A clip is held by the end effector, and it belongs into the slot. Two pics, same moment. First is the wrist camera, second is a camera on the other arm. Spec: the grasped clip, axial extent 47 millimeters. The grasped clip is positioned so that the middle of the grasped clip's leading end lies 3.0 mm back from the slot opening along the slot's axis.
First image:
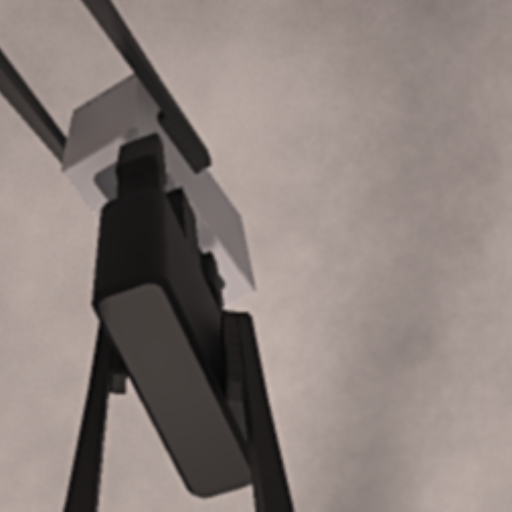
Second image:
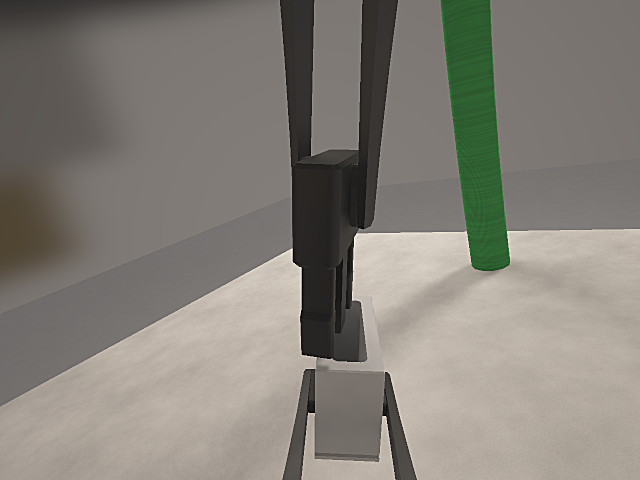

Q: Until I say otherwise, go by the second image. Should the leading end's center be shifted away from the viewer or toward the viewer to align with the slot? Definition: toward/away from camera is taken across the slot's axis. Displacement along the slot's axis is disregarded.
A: Away
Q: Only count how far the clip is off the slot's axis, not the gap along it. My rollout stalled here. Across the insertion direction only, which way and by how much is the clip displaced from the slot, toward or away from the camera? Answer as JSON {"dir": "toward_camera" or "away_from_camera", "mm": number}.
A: {"dir": "toward_camera", "mm": 5.7}
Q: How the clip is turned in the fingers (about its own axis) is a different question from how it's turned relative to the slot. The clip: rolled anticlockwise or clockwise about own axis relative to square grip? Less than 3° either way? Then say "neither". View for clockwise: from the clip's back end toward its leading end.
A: Anticlockwise
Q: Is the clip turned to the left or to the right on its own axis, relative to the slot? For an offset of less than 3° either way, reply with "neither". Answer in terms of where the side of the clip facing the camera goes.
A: Left
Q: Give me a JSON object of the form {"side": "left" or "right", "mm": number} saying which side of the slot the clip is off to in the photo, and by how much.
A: {"side": "left", "mm": 5.4}
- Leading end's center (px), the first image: (169, 206)
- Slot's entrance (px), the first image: (160, 233)
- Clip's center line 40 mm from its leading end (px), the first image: (177, 359)
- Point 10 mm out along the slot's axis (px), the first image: (161, 264)
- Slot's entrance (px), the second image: (348, 326)
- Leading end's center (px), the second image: (329, 326)
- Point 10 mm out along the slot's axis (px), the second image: (349, 295)
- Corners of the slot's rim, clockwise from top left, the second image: (333, 299), (360, 300), (367, 362), (331, 361)
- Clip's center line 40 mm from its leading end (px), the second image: (332, 184)
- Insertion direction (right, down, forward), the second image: [-0.01, 0.96, 0.29]
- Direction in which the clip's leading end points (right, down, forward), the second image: [-0.01, 0.96, 0.29]
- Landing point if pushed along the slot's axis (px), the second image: (329, 336)
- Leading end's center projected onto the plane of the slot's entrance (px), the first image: (168, 198)
